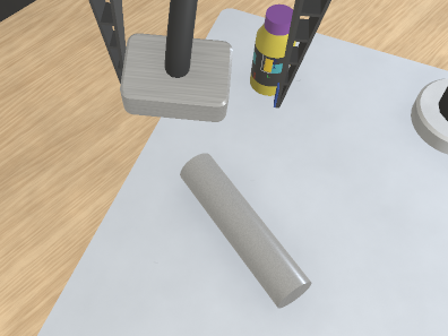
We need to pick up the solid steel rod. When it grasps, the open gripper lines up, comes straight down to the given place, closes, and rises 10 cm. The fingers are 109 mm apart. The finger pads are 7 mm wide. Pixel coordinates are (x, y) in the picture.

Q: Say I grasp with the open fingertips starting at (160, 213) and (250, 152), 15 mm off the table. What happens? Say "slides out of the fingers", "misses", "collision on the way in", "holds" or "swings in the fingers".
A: swings in the fingers
